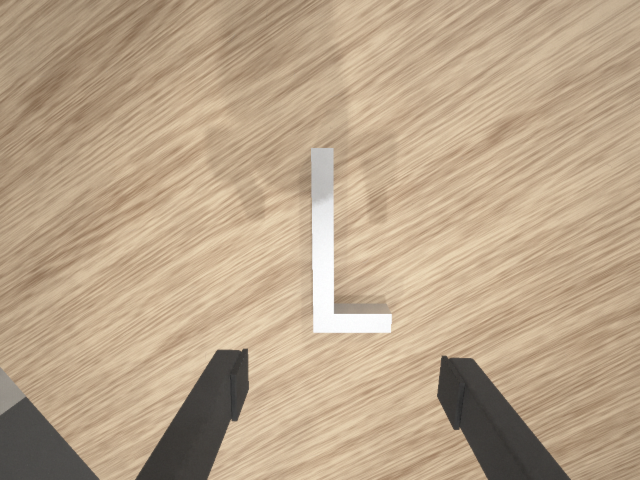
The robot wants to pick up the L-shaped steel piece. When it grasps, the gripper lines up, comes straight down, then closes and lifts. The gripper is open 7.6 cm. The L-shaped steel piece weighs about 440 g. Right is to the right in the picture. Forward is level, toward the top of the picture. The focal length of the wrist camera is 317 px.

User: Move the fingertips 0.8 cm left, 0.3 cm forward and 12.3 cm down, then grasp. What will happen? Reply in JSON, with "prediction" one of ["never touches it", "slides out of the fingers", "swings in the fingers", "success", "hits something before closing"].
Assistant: {"prediction": "success"}
